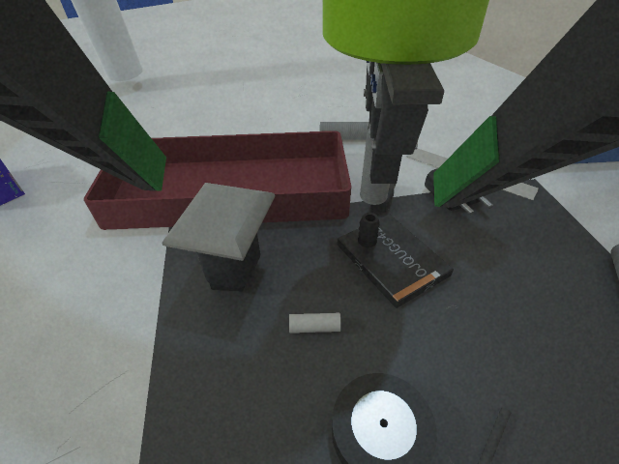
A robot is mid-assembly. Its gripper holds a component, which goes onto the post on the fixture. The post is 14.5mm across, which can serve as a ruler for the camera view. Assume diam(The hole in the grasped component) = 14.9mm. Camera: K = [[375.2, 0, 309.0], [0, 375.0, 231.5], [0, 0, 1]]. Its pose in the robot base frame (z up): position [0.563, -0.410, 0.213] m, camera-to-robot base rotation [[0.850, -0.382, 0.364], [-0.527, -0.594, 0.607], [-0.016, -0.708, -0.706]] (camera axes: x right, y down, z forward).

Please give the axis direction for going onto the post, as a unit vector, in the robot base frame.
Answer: [0.00, 0.00, -1.00]

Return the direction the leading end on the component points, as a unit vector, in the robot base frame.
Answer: [0.03, 0.06, -1.00]

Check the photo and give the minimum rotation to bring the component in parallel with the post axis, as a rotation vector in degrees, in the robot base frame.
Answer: [-3, 2, 0]

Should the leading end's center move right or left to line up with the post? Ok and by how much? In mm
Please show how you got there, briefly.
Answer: Leading end at (373, 195), post at (370, 217)
Gap along the axis ≈ 20.2 mm
Pushed straight on, it lands at (370, 217)
Its miss has a component of 0.1 px right
Scale that way ≈ 1.43 px/mm
Offset = 0.1 / 1.43 = 0.1 mm
So: 0.1 mm left

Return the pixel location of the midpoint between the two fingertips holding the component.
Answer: (380, 166)

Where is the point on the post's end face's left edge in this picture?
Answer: (362, 216)

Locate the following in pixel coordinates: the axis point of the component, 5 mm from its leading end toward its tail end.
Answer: (374, 189)

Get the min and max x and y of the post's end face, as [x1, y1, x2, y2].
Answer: [362, 212, 378, 223]
